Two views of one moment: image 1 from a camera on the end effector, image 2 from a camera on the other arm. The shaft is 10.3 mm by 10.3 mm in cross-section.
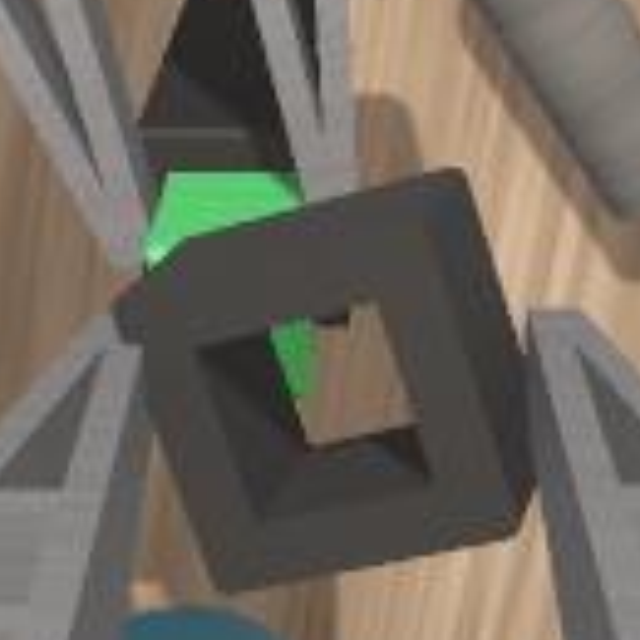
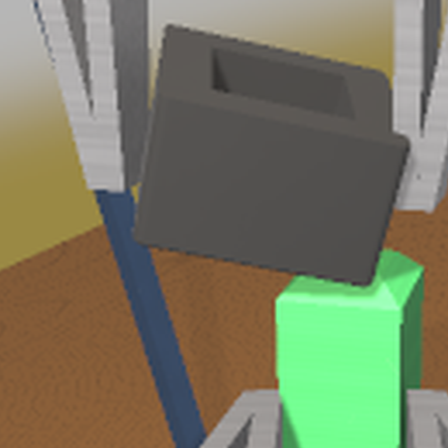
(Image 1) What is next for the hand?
Tilt the held square ring's back end 15 degrees to the right, pivoting on its leading end. Twist it 18 degrees clockwise, as seen from its back end. Shift the held square ring 0.0084 m to the left and 0.0010 m further from the camera. Then guide it straight on.
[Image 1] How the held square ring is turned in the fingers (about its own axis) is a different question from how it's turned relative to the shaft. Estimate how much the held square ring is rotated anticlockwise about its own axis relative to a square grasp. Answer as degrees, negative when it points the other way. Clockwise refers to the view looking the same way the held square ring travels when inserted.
18
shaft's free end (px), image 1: [229, 337]
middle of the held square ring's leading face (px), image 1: [364, 346]
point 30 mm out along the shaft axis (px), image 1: [198, 551]
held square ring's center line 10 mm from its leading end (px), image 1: [322, 406]
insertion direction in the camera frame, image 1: [-0.01, -0.37, 0.93]
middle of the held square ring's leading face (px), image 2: [251, 219]
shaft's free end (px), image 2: [351, 260]
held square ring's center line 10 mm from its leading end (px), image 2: [277, 104]
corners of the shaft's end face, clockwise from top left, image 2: [324, 245], [396, 251], [381, 276], [305, 270]
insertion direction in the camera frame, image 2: [0.01, 0.89, 0.46]
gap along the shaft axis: 0.0031 m
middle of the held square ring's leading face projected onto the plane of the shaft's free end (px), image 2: [252, 255]
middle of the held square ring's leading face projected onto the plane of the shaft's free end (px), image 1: [363, 329]
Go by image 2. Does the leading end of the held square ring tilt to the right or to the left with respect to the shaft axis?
left
